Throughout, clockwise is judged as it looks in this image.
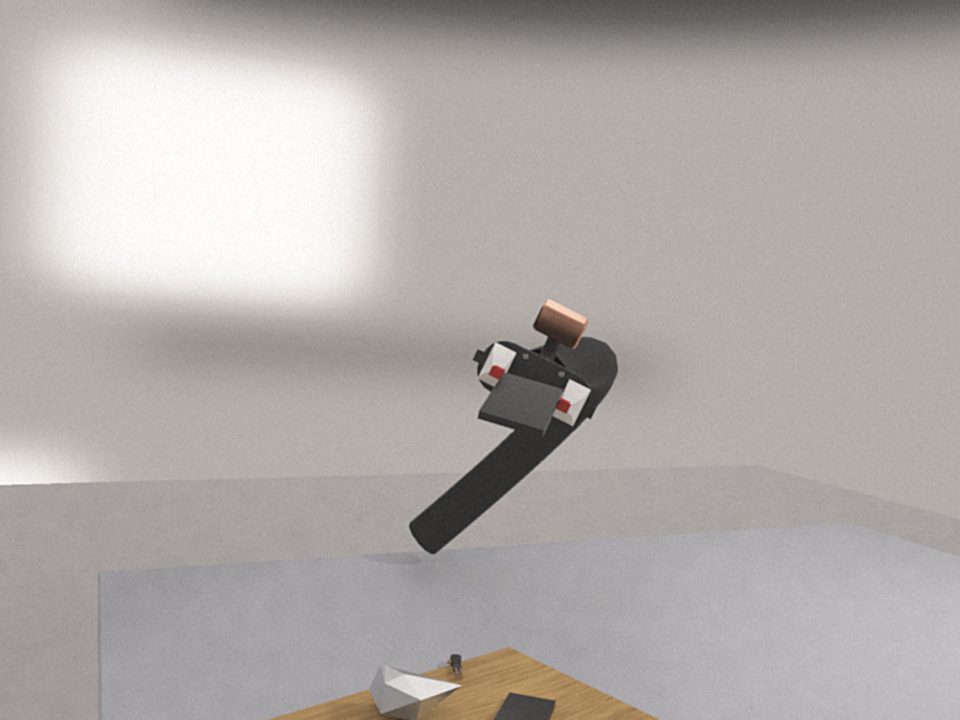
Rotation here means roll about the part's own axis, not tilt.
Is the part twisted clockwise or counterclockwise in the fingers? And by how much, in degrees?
Counterclockwise, 12°
